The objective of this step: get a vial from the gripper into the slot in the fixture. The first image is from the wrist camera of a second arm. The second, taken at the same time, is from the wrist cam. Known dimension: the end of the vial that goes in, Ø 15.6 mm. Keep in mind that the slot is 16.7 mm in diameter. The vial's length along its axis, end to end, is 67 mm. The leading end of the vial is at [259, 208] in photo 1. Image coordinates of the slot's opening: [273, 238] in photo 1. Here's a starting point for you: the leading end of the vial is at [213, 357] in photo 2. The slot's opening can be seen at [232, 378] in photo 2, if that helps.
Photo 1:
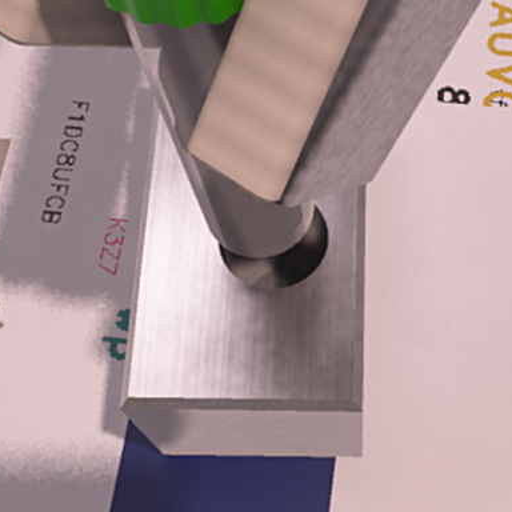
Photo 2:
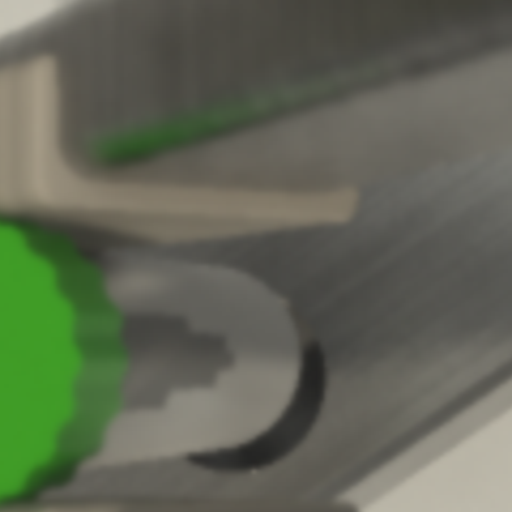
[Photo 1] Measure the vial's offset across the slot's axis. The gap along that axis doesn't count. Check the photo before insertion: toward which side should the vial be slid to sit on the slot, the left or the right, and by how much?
The right, 1.1 mm
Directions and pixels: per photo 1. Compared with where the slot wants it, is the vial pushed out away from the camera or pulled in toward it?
Pushed out
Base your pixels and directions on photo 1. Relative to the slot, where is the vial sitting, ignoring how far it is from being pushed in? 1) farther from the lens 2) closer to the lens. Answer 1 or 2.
1
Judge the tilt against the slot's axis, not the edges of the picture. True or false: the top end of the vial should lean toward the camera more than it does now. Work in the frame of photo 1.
False
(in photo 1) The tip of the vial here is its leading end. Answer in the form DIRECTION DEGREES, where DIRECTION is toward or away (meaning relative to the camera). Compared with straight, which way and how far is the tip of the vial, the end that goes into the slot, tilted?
away 4
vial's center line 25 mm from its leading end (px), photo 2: [129, 358]
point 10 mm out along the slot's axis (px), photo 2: [208, 375]
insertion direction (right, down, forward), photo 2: [0.29, 0.03, 0.96]
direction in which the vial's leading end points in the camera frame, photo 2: [0.33, -0.01, 0.94]
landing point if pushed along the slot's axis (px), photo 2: [232, 361]
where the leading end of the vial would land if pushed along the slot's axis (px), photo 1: [265, 232]
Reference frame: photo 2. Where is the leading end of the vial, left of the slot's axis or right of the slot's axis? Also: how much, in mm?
0.0 mm
